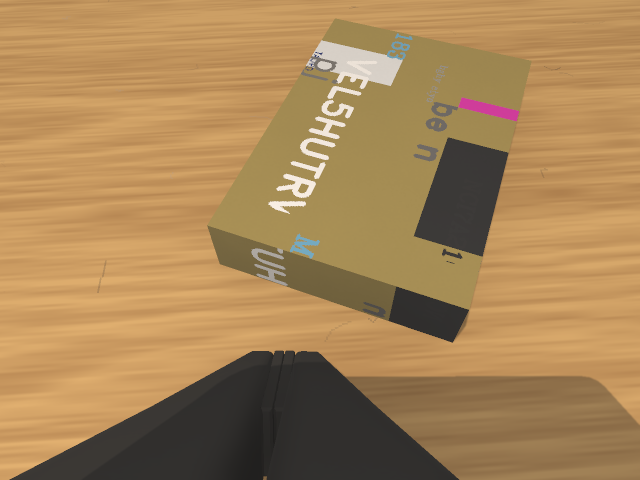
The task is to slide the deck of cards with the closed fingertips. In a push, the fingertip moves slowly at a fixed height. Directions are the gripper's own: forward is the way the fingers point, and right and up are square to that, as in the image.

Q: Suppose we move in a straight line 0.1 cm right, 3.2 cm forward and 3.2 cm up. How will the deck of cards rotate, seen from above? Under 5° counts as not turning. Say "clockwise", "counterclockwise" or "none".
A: clockwise
